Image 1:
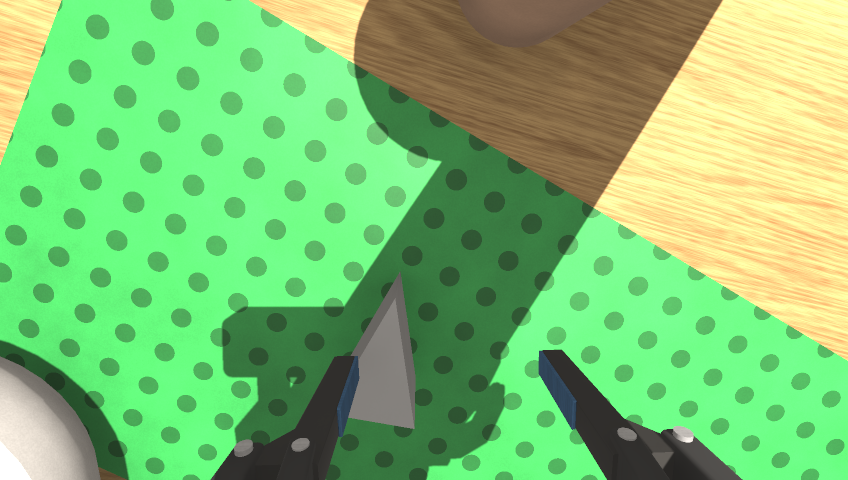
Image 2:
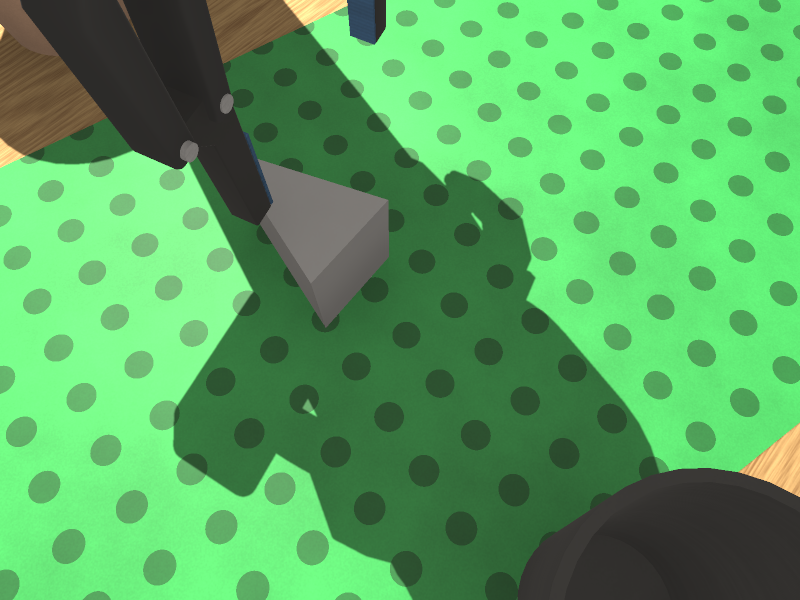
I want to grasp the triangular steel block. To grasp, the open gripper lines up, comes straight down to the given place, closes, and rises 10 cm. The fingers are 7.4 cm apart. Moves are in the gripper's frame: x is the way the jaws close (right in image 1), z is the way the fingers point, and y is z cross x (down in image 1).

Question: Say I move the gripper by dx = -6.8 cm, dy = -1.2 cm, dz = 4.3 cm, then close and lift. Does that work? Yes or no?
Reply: No
